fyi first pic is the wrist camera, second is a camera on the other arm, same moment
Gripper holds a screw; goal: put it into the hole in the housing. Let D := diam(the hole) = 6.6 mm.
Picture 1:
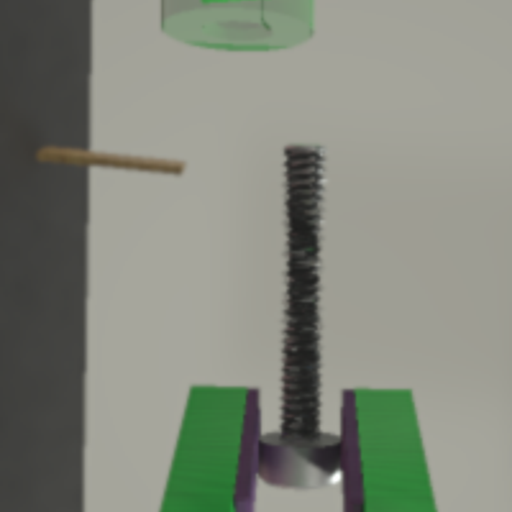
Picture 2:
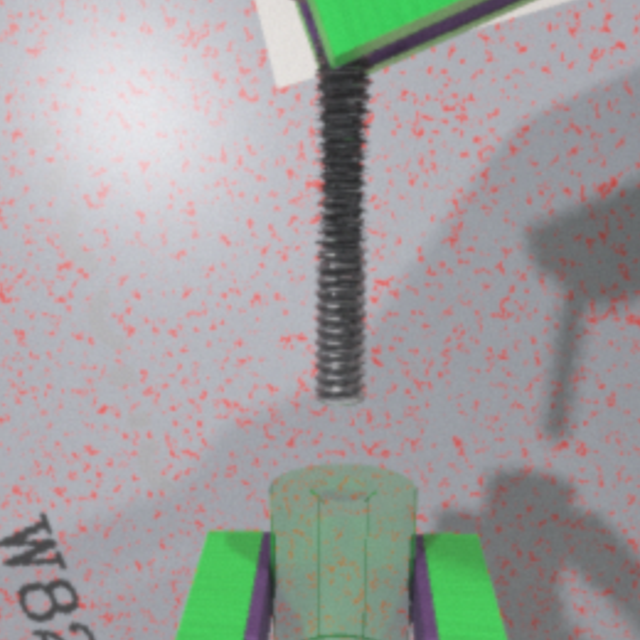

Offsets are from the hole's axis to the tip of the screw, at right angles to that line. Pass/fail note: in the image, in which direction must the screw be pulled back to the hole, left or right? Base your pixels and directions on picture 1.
Left

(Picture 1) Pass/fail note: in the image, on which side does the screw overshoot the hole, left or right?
Right

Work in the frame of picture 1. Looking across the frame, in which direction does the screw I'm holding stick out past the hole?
To the right.
